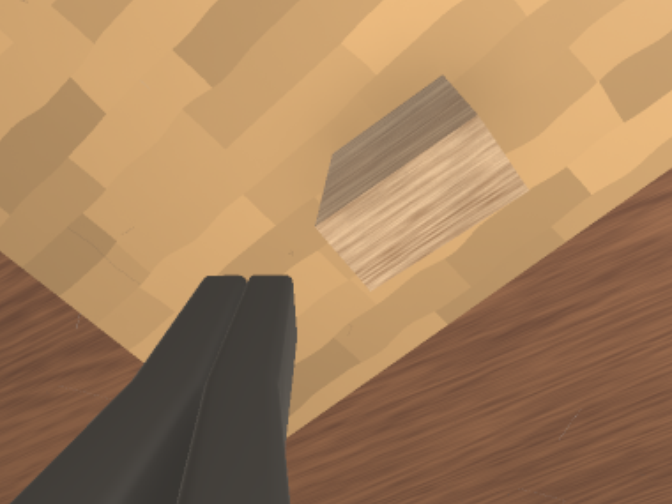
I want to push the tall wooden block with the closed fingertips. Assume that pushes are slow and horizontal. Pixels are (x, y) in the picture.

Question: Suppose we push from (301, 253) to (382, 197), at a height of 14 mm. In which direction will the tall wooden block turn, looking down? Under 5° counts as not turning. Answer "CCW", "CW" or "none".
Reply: CCW
